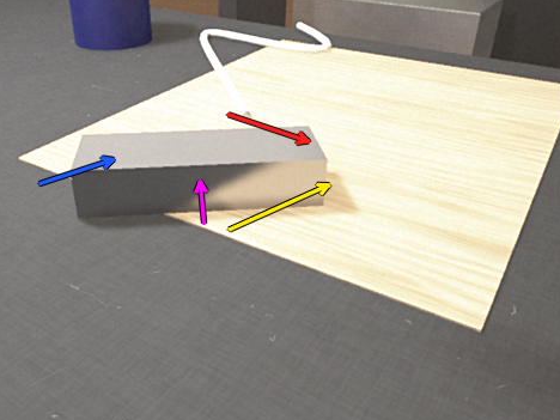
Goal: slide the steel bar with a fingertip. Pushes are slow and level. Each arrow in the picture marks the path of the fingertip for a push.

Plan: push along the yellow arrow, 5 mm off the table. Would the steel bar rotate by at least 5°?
Yes

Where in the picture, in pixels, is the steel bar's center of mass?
[199, 169]

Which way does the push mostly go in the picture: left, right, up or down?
right
